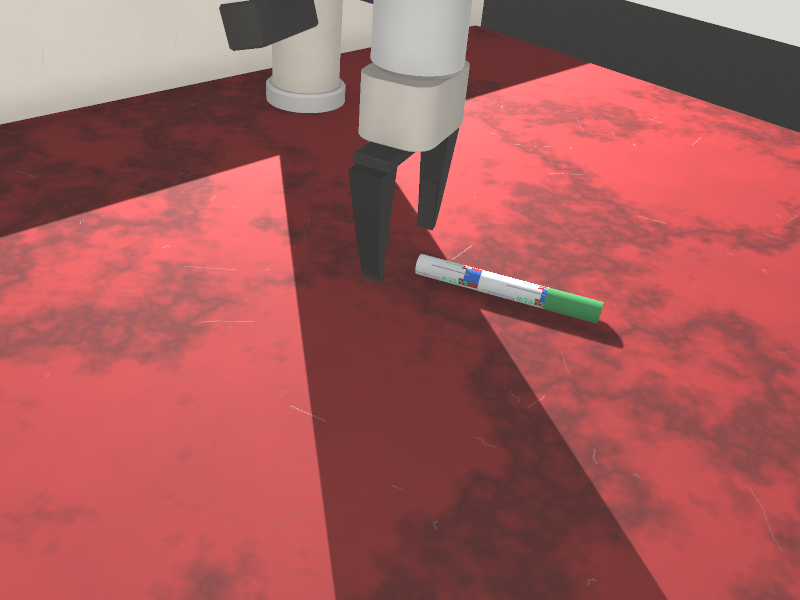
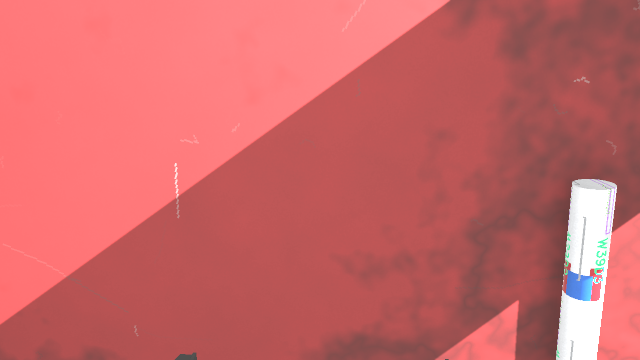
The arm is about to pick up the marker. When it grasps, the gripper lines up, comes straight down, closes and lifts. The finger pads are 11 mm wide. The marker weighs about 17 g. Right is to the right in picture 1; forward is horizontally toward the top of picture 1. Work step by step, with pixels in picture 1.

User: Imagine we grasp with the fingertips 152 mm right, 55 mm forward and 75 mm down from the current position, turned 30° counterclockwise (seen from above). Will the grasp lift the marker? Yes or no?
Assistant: Open fingertips: [594, 289] and [621, 344]
Their height above the table: 12 mm
Way in: clear.
The fingers overlap it by 5 mm from their tips.
They meet a corner or a slope.
That's too steep for friction to hold.
Answer: No
